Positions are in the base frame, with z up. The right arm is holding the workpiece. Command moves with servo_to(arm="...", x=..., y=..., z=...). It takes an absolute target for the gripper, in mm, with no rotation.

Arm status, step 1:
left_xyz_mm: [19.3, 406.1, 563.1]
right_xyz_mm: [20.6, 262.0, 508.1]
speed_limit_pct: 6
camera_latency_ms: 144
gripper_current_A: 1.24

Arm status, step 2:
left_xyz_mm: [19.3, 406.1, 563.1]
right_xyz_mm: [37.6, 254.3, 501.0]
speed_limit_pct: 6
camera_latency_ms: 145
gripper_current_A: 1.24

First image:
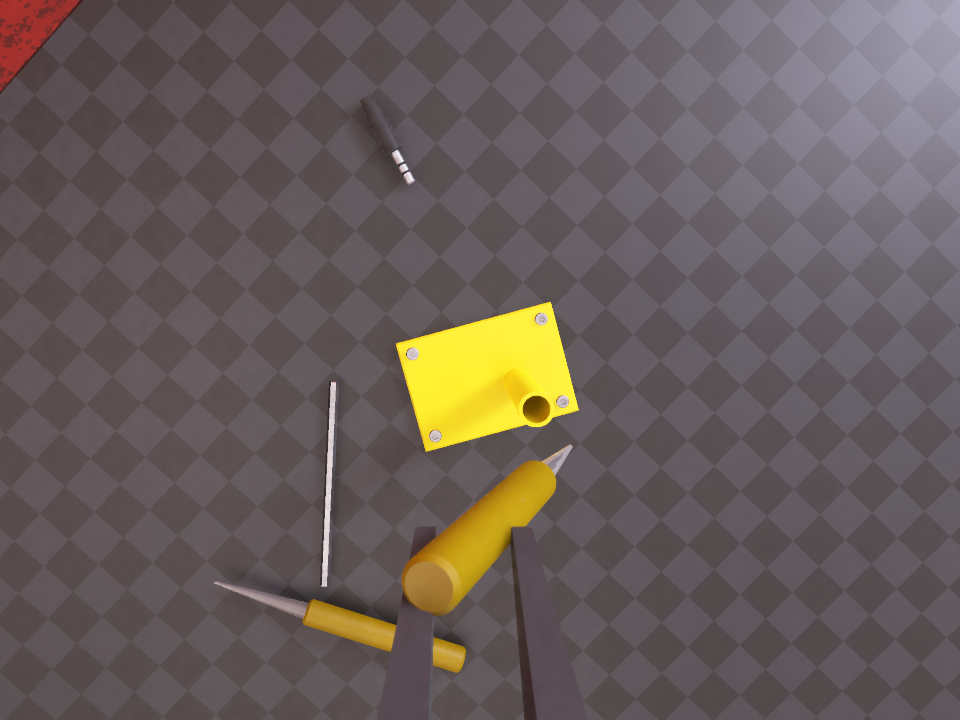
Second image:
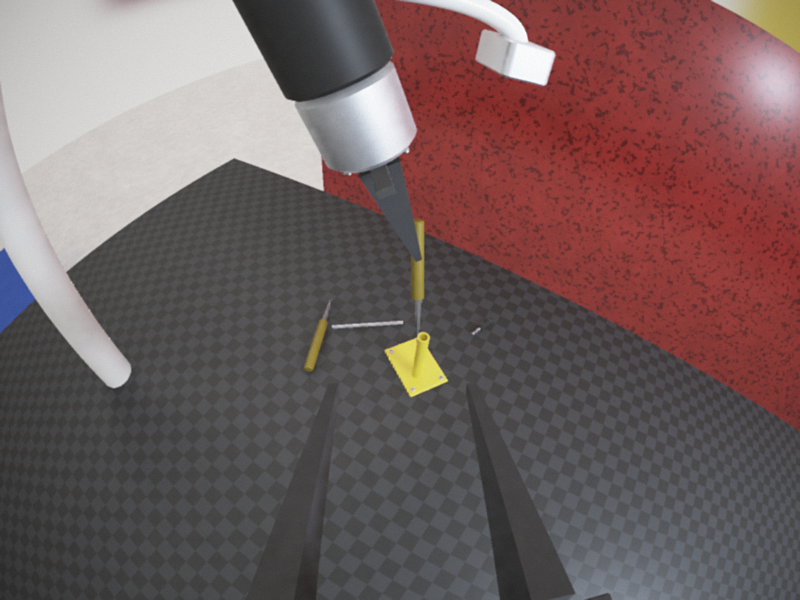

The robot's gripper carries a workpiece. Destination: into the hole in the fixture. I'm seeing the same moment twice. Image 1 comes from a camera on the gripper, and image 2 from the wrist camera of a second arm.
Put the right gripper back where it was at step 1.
servo_to(arm="right", x=20.6, y=262.0, z=508.1)

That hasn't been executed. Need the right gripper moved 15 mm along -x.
servo_to(arm="right", x=22.6, y=254.3, z=501.0)

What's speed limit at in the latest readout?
6%

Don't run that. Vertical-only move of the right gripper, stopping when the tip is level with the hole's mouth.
servo_to(arm="right", x=37.6, y=254.3, z=487.3)
